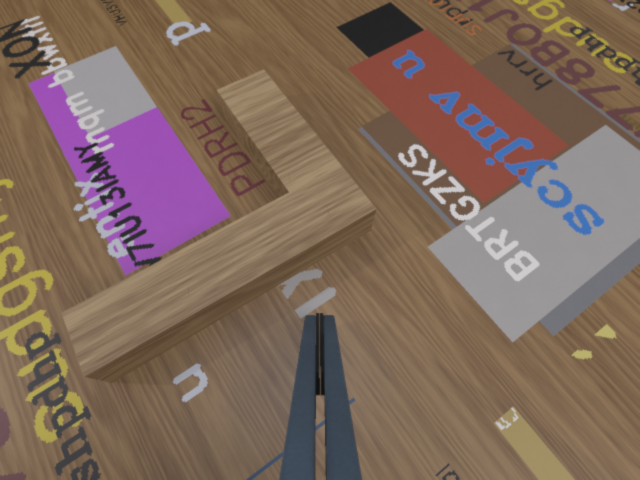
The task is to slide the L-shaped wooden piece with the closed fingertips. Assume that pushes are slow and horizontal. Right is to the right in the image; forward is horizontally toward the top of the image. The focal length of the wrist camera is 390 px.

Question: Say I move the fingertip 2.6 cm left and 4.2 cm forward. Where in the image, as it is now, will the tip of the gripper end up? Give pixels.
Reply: (262, 229)

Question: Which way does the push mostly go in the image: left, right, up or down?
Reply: up

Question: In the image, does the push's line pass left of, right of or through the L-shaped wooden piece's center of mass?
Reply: Through it

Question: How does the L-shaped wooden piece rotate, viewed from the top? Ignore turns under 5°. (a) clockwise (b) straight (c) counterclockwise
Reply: b
